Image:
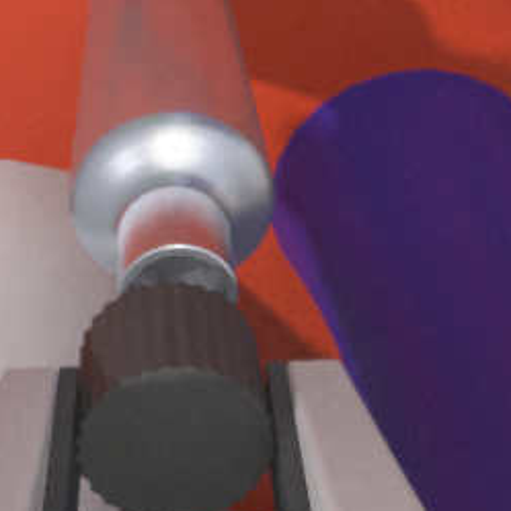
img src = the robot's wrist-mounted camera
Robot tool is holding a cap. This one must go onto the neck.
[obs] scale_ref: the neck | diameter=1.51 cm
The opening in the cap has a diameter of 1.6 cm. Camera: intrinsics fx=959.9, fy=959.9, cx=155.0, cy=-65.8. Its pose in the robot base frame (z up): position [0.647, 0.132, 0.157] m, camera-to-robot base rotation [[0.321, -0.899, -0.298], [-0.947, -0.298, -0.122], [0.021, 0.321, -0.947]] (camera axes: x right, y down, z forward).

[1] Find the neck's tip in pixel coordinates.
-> (178, 296)
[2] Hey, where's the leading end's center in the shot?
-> (168, 355)
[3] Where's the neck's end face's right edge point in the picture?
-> (238, 293)
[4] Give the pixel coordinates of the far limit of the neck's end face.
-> (180, 345)
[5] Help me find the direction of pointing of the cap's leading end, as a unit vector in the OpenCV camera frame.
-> [-0.05, -0.31, 0.95]
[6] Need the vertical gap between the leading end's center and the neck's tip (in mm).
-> 4.6 mm
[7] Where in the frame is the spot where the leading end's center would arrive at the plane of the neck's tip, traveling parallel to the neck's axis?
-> (167, 328)
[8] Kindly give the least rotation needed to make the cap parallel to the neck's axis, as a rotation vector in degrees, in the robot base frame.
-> [-1, -1, 0]
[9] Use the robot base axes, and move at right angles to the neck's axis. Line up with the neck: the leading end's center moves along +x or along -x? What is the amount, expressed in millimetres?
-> +x, 5.0 mm
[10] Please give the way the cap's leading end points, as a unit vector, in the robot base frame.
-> [-0.02, 0.02, -1.00]
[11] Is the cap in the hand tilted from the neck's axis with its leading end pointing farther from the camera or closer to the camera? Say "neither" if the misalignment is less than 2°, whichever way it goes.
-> neither
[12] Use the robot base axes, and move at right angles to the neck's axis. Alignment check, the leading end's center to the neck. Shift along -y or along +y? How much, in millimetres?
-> +y, 0.3 mm
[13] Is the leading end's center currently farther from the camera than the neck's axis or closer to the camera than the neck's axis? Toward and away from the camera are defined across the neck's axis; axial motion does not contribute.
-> farther
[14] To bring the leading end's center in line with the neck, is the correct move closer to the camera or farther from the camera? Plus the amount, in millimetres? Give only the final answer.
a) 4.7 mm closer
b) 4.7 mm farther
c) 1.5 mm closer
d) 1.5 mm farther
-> a
